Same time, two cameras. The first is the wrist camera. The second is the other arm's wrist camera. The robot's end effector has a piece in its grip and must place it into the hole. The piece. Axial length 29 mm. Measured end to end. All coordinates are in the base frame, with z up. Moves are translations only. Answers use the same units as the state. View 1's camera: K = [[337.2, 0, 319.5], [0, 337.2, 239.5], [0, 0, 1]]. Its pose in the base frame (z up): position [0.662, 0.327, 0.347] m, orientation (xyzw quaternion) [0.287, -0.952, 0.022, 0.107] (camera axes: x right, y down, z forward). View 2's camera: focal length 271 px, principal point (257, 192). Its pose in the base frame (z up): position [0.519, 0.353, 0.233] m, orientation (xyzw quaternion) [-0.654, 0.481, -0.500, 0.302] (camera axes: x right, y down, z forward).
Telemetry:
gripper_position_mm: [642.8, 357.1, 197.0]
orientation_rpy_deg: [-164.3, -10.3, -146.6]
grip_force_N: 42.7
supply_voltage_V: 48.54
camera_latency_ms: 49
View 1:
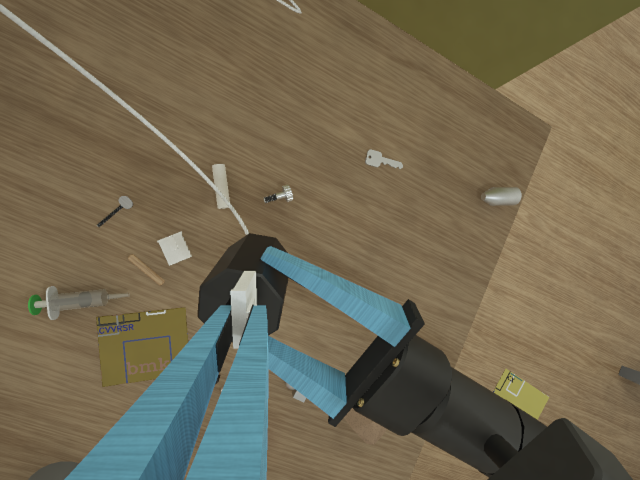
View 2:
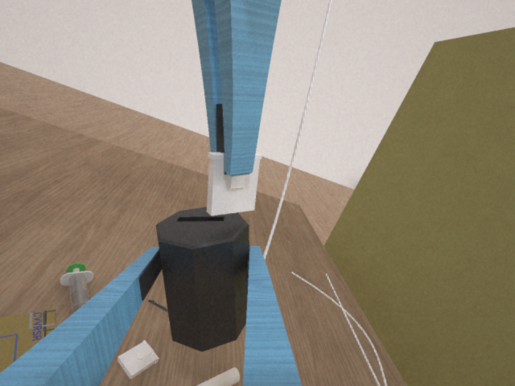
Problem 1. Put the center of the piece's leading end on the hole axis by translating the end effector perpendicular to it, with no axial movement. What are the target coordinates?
[646.6, 372.6, 190.9]
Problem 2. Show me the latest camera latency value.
49 ms
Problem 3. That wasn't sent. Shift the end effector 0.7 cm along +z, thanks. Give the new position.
[642.8, 357.1, 204.0]
